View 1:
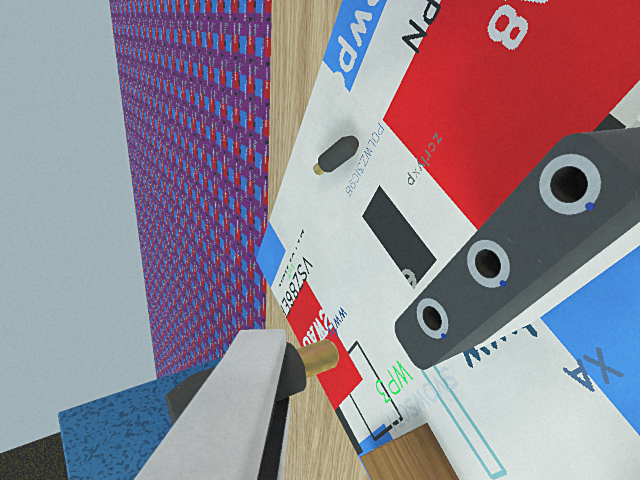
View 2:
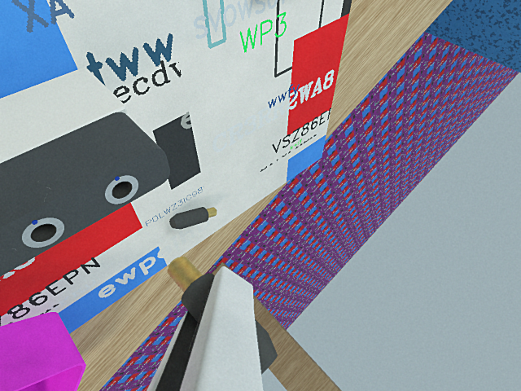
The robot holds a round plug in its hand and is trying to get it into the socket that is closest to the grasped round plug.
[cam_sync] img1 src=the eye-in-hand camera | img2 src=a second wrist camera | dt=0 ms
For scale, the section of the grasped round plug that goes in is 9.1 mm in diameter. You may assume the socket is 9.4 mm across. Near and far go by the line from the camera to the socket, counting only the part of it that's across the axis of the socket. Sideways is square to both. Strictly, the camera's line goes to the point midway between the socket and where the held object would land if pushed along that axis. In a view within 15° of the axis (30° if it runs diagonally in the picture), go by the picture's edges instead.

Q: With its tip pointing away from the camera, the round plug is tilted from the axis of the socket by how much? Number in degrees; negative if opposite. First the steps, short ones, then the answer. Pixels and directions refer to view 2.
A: If it were straight, the round plug would be seen about 60° from end-on
It's seen about 62° from end-on
Its rear end leans 62 - 60 = 2° further from the camera, so its tip points nearer to the camera
=> -2

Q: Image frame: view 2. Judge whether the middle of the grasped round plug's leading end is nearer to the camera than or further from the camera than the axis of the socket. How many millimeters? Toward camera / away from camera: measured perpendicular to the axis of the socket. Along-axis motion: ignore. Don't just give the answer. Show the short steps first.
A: View 2: tip at [175, 263], socket at [122, 189]
View 1: tip at [333, 351], socket at [431, 318]
Let g be the gap along the axis, d the offset away from view 2's camera, and s the offset to the right in view 2
s ≈ -2.3 mm
In view 2 it looks 33.2 mm out along the axis: 0.73 g + 0.69 d + 0.01 s = 33.2
In view 1 it looks -1.6 mm across the axis (down is positive): -0.9 d + 0.43 s = -1.6
Solving: g = 44.9 mm, d = 0.7 mm
=> 0.7 mm further

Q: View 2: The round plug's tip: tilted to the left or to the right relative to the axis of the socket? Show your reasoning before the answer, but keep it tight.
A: Tip at [175, 263]
30 mm back along its center line: [226, 321]
If it were straight, that would be at [224, 322]
The difference has a component of 2.9 px to the right
At about 3.05 px/mm, that's 2.9 / 3.05 = 1.0 mm
Its rear end leans asin(1.0 / 30) = 2° that way, so its tip points to the left
=> Left
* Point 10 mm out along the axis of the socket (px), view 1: [412, 326]
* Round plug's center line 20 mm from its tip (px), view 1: [275, 373]
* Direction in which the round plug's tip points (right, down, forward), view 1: [0.85, -0.20, 0.49]
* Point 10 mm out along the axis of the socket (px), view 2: [133, 203]
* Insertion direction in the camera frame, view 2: [-0.66, -0.60, 0.45]
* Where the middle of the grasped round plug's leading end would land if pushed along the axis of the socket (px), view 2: [118, 193]
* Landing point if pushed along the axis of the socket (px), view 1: [433, 313]
